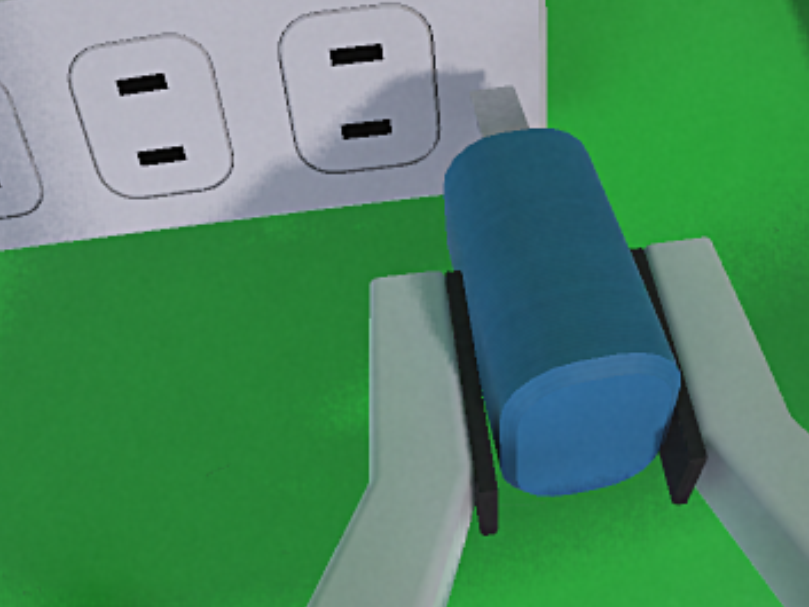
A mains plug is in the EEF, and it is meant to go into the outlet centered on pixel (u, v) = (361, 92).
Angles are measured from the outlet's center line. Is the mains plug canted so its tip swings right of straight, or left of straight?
Left

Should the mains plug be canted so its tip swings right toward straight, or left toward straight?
Right

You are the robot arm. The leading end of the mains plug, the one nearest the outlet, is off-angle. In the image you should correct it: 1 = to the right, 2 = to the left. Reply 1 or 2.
1

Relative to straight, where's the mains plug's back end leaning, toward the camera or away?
It's leaning away from the camera.

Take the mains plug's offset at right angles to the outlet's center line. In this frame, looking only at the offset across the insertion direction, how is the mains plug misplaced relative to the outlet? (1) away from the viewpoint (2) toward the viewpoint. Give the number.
1

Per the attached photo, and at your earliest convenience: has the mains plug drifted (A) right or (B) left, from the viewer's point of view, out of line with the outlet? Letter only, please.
A

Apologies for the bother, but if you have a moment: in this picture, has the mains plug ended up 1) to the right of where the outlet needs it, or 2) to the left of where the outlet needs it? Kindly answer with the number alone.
1
